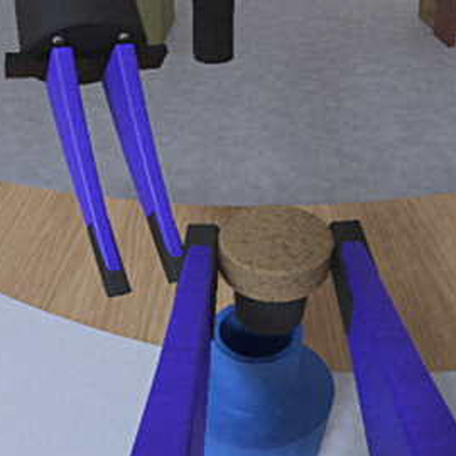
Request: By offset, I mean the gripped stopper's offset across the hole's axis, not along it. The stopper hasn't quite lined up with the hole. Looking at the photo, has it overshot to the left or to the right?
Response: It has overshot to the right.

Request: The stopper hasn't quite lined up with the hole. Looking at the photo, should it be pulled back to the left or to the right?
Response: It should be pulled back to the left.

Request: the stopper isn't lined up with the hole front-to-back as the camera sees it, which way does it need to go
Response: forward, toward the camera

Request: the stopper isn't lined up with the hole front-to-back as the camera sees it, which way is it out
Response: back, away from the camera

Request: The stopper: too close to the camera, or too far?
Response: Too far
